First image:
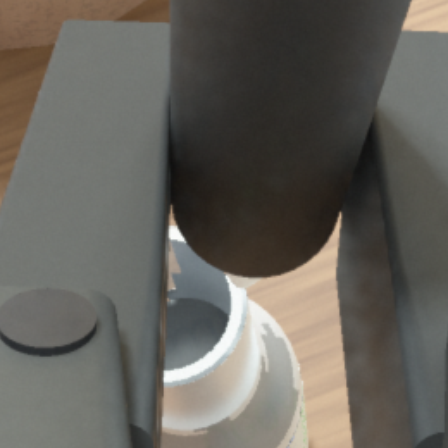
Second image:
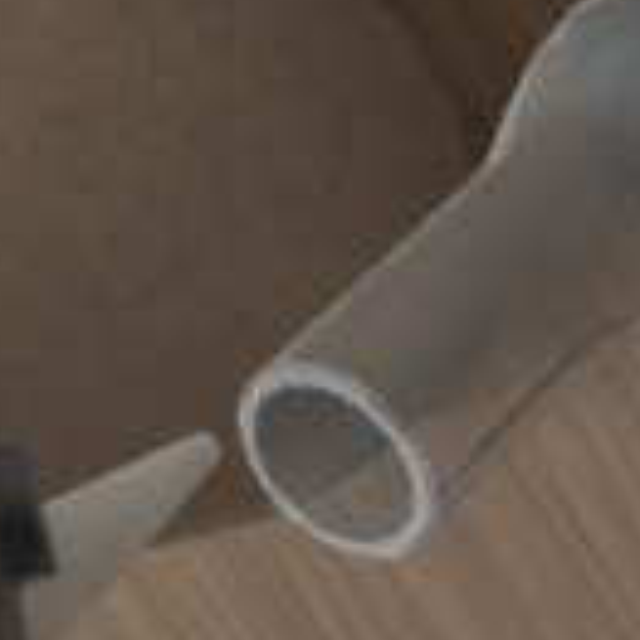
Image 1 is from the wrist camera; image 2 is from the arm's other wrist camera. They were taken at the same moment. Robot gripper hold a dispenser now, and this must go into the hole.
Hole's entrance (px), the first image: (164, 304)
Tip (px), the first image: (242, 277)
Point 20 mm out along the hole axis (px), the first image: (138, 242)
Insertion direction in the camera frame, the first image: [0.07, 0.26, 0.96]
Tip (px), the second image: (207, 447)
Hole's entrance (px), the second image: (331, 465)
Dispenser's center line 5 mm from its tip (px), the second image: (150, 491)
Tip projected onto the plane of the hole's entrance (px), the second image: (297, 364)
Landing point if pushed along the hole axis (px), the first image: (247, 301)
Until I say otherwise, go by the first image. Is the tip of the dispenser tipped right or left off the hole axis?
Left
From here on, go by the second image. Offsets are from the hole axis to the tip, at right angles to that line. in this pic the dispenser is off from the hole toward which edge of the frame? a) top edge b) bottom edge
a
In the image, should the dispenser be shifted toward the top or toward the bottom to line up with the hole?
Toward the bottom
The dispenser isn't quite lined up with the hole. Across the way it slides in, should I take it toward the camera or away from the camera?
away
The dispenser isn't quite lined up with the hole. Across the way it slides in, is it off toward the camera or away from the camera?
toward
